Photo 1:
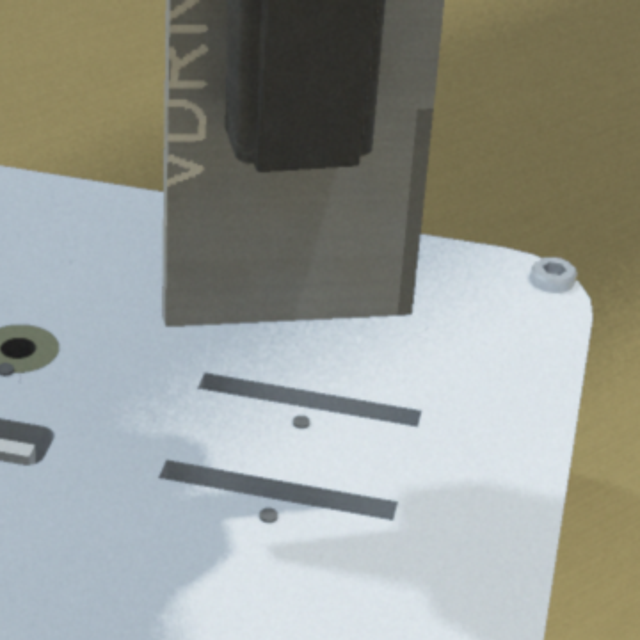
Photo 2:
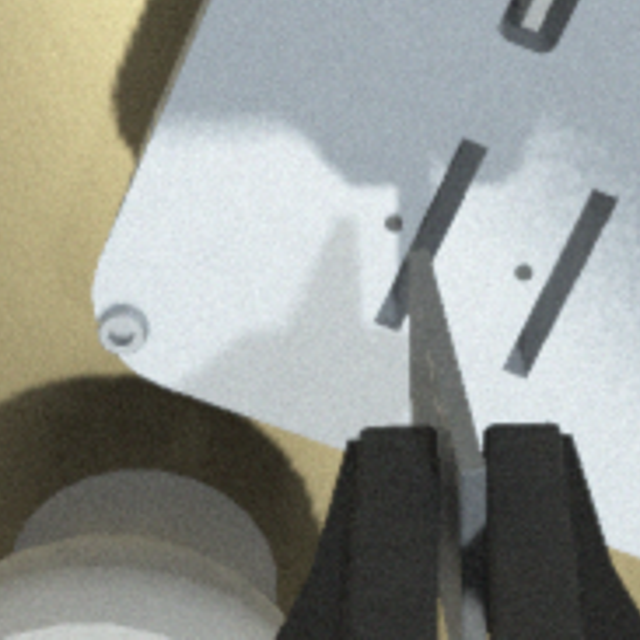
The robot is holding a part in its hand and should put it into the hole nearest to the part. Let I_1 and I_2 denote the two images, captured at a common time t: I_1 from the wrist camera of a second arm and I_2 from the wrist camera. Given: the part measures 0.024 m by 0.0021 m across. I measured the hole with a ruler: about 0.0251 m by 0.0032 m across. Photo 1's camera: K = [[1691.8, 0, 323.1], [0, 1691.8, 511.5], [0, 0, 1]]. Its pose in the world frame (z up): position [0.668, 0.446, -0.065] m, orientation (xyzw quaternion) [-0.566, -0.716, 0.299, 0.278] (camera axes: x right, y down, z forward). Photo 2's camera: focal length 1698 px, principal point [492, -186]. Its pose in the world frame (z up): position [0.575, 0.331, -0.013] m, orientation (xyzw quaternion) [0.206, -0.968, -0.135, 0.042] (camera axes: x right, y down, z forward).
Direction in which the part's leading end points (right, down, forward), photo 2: [-0.18, -0.31, 0.93]
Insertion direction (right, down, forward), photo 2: [-0.03, -0.28, 0.96]
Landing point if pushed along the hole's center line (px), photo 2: [422, 235]
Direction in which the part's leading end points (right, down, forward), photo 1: [-0.06, 0.84, 0.54]
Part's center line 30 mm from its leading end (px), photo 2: [470, 575]
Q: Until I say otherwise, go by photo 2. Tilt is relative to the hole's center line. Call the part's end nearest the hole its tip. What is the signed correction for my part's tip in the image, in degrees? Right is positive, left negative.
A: 9°
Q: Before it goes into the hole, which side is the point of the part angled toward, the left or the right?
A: It's angled toward the left.
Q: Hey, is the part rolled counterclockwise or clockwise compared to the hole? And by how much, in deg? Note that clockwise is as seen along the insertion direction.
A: Counterclockwise, 24°
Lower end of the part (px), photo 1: [288, 317]
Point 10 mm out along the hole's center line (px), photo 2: [429, 285]
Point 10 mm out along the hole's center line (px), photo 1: [282, 415]
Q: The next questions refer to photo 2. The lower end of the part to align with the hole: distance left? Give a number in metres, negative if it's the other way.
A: -0.0009
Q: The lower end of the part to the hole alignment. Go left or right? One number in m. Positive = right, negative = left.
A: +0.0009
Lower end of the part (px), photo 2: [419, 354]
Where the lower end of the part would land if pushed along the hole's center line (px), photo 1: [278, 495]
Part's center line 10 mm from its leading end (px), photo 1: [294, 219]
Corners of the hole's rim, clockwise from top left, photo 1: [166, 459], [398, 501], [393, 521], [158, 478]
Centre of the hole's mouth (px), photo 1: [278, 489]
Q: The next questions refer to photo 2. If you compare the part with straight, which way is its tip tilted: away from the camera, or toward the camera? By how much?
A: Toward the camera, 2 degrees
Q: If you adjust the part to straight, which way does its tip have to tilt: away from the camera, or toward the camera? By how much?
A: Away from the camera, 2 degrees
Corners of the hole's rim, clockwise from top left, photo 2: [462, 137], [488, 147], [399, 332], [373, 322]
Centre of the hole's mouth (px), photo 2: [430, 236]
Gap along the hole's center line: 0.0226 m
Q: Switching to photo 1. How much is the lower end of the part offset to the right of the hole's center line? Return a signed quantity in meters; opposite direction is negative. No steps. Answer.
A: +0.0001
